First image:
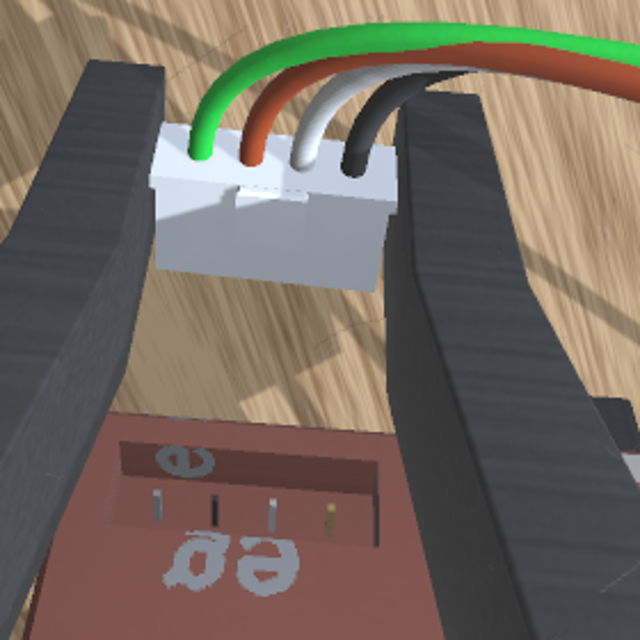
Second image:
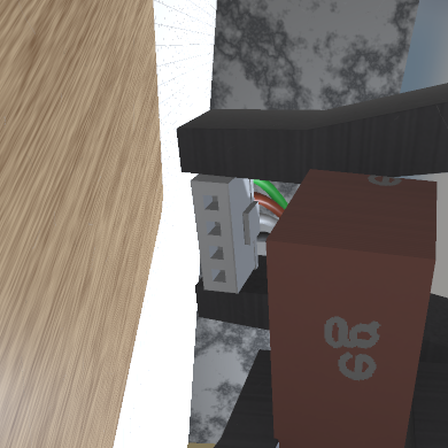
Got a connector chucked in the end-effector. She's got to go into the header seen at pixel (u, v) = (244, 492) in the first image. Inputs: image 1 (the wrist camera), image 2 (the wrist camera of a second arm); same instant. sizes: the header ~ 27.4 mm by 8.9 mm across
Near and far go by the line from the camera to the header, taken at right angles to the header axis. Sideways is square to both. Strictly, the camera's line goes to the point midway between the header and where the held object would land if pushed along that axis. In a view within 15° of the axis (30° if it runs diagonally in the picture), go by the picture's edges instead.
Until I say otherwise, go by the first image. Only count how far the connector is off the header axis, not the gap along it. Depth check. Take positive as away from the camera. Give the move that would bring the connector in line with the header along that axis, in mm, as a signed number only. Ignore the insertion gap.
-30
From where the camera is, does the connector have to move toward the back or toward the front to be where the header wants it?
front
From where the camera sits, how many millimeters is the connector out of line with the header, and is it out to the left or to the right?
2 mm, to the right
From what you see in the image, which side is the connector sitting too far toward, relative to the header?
The right
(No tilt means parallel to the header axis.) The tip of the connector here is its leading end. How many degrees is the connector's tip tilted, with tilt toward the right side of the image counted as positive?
-2°
